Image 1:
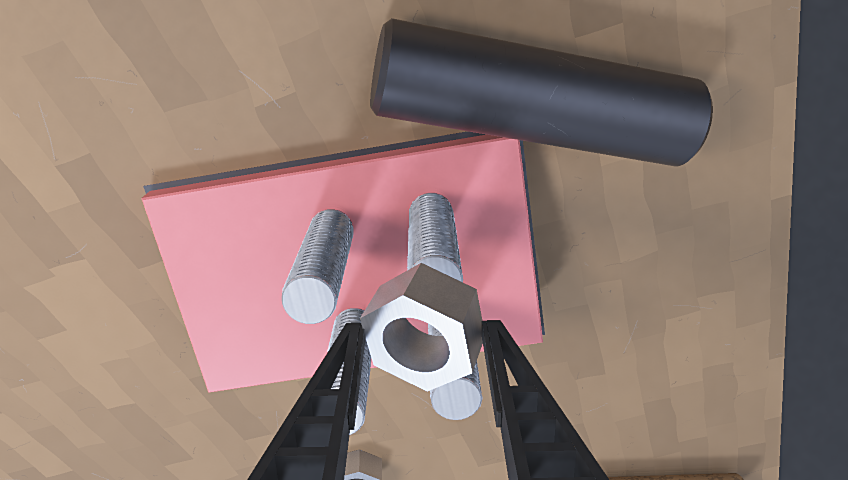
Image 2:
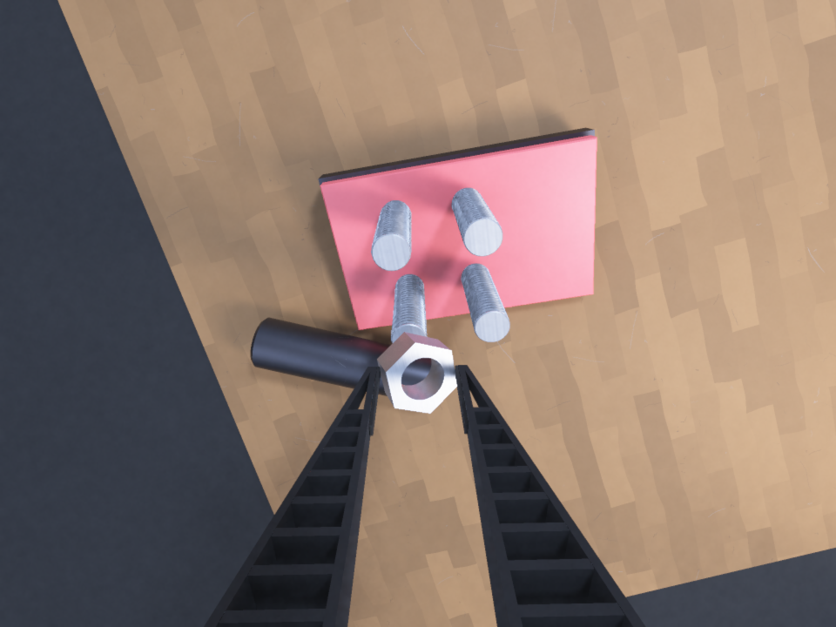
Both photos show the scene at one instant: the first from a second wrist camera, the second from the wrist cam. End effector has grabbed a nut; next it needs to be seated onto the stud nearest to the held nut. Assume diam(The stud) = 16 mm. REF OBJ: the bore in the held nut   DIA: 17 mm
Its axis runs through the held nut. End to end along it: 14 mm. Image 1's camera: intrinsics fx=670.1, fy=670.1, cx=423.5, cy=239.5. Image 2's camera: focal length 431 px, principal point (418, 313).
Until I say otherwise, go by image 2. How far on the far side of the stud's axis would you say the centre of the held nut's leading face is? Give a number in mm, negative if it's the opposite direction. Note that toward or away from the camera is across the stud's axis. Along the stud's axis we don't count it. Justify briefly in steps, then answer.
Image 2: leading end at (411, 365), stud at (409, 339)
Image 1: leading end at (432, 310), stud at (435, 281)
Let g be the gap along the axis, d the offset away from image 2's camera, and s the offset to the right in image 2
s ≈ 1.1 mm
In image 2 it looks 10.1 mm out along the axis: 0.52 g + 0.86 d = 10.1
In image 1 it looks 7.3 mm out along the axis: 0.43 g - 0.9 d - 0.07 s = 7.3
Solving: g = 18.4 mm, d = 0.6 mm
Answer: 0.6
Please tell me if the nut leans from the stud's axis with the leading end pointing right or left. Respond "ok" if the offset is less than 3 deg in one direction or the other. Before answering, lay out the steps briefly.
Leading end at (411, 365)
10 mm back along its center line: (419, 375)
If it were straight, that would be at (411, 380)
The difference has a component of 8.4 px right
At about 2.66 px/mm, that's 8.4 / 2.66 = 3.2 mm
Its rear end leans asin(3.2 / 10) = 19° that way, so its leading end points left
Answer: left
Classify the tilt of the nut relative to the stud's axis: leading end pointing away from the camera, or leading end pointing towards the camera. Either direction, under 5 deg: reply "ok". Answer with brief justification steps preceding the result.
Leading end at (411, 365)
10 mm back along its center line: (419, 375)
If it were straight, that would be at (411, 380)
The difference has a component of 4.4 px towards the camera
At about 2.17 px/mm, that's 4.4 / 2.17 = 2.0 mm
Its rear end leans asin(2.0 / 10) = 12° that way, so its leading end points away from the camera
Answer: away
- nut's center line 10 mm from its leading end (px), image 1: (420, 335)
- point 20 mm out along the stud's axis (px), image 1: (437, 315)
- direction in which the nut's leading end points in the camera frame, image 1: [0.31, -0.53, 0.79]
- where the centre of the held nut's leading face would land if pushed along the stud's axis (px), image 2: (411, 341)
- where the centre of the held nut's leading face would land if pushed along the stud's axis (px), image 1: (431, 278)
